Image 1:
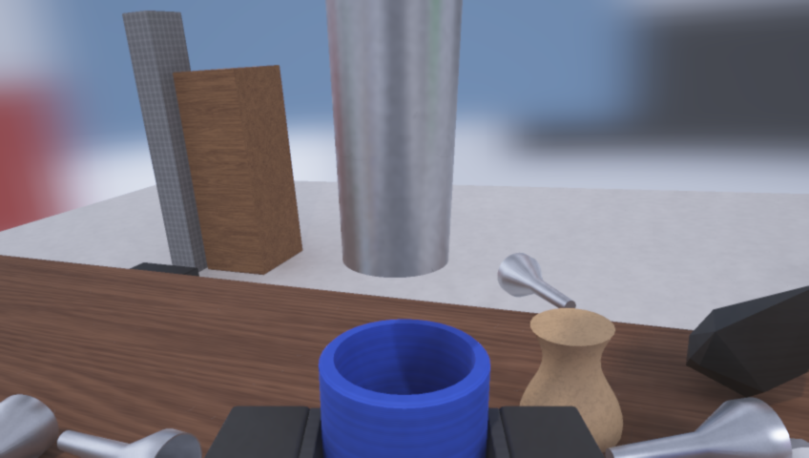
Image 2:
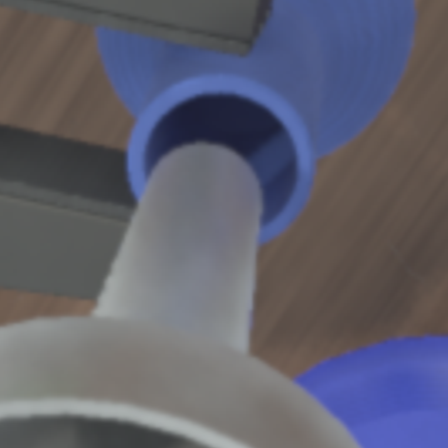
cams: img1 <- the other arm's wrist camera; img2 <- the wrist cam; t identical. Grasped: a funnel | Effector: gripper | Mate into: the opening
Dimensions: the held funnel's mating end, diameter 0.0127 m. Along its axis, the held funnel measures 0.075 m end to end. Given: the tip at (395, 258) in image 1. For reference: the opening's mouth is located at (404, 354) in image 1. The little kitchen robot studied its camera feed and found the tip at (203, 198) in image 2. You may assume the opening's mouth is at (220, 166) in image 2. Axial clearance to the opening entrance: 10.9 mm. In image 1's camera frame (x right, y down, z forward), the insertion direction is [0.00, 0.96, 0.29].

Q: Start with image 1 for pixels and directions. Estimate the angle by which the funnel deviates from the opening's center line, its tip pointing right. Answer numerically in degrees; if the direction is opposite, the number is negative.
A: +0.1
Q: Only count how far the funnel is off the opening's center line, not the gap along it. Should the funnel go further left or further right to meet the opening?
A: right
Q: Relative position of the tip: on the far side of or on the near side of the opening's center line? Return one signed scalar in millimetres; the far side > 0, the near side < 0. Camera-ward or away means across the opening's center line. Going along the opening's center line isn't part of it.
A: -0.8
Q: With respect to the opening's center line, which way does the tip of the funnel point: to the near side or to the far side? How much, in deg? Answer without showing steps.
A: 0.3 deg to the far side
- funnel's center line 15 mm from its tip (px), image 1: (394, 98)
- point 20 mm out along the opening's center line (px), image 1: (404, 162)
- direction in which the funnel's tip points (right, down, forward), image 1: [0.00, 0.96, 0.29]
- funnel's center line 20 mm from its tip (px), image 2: (181, 288)
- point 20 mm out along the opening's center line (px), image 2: (202, 247)
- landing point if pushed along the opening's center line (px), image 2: (213, 156)
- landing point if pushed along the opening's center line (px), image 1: (396, 358)
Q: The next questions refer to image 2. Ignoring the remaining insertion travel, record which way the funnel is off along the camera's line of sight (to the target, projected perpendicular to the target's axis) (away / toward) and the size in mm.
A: Toward, 0.8 mm
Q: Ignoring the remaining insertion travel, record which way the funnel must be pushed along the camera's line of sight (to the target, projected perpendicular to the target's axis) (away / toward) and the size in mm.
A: Away, 0.8 mm
